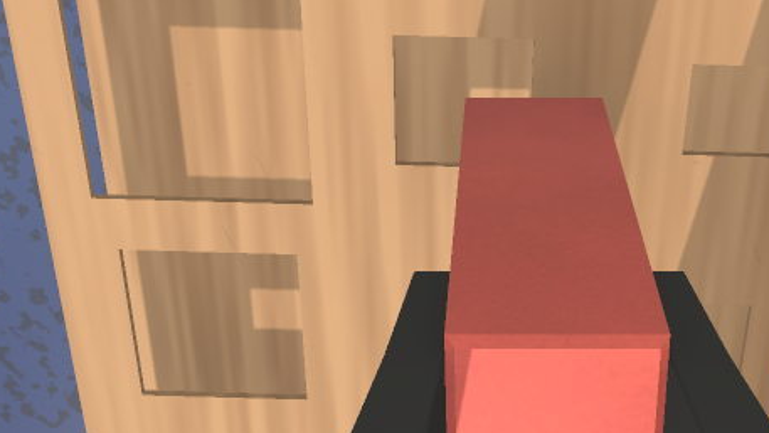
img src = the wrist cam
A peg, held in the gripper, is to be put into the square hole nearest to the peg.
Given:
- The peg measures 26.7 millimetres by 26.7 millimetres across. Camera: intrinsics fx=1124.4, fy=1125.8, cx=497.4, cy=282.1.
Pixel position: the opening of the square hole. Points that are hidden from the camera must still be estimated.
(462, 103)
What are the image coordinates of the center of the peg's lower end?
(532, 160)
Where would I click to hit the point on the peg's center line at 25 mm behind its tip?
(536, 207)
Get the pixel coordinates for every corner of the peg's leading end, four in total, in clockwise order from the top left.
(471, 102), (595, 102), (591, 216), (472, 216)
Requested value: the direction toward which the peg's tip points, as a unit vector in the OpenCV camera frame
[0.00, -0.44, 0.90]
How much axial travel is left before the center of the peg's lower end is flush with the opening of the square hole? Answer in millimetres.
7 mm
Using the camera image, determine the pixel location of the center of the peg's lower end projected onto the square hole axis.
(461, 116)
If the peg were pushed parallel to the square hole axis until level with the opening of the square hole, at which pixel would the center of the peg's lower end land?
(532, 147)
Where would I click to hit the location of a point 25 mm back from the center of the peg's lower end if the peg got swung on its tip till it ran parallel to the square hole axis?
(535, 216)
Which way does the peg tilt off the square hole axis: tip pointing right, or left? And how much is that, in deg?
0.5° left
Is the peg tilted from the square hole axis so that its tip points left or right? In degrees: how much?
0.5° left
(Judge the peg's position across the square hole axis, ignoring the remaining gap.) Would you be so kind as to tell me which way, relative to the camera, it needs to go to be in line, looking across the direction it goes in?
Toward the camera
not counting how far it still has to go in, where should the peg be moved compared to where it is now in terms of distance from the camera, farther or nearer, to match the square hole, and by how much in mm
nearer, 9 mm
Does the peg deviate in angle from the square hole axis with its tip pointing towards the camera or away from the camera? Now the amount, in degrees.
3.9° away
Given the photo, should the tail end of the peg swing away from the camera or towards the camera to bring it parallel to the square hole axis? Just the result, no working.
Away
